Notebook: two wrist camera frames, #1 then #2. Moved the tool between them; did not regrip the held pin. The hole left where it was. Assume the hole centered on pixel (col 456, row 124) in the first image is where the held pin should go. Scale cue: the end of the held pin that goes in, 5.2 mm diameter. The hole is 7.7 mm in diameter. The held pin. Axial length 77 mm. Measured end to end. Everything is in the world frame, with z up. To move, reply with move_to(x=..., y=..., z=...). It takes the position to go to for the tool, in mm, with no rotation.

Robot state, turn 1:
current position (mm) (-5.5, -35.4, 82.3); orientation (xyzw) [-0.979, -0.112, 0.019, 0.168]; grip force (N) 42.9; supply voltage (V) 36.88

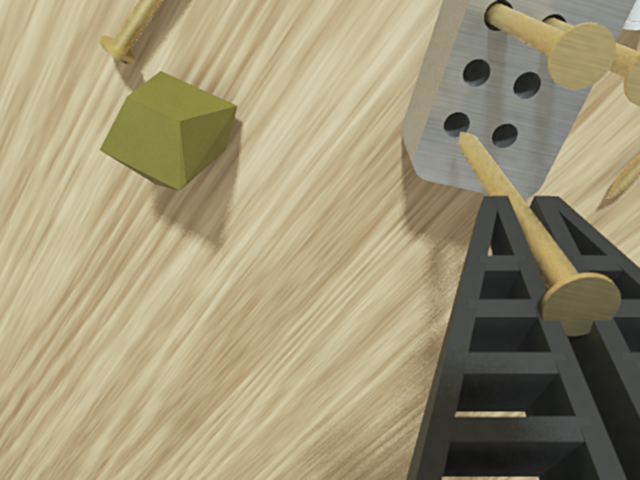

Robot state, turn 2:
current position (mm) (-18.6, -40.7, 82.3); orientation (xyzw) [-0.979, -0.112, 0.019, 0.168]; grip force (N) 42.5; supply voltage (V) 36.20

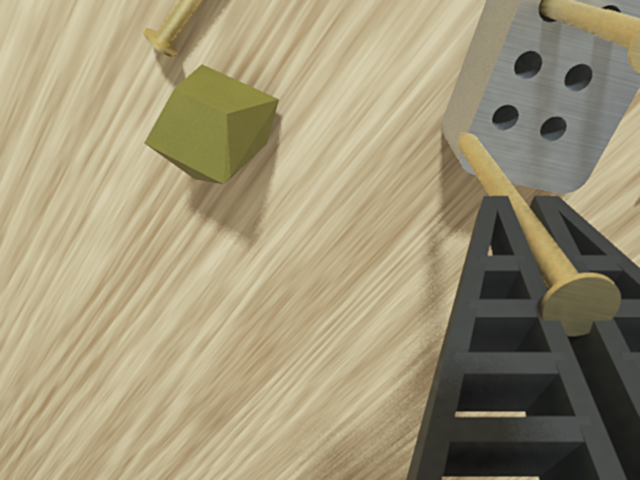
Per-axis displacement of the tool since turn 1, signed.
(-13.1, -5.3, 0.0)

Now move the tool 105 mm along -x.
move_to(x=-123.6, y=-40.7, z=82.3)
